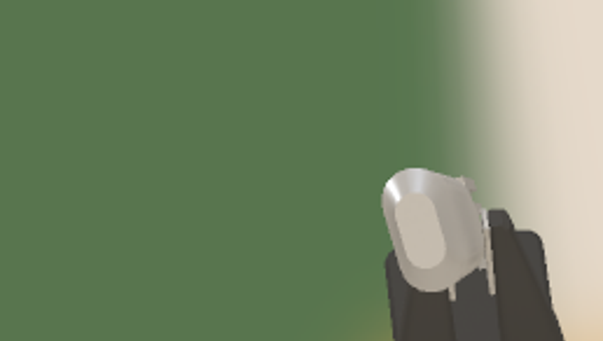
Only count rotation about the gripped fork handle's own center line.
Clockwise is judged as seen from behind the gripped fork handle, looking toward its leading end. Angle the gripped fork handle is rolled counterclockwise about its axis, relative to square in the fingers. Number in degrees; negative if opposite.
-9
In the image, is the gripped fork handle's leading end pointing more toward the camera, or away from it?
Toward
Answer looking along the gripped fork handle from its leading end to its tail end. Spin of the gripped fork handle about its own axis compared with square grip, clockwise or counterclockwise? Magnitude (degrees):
9 degrees counterclockwise
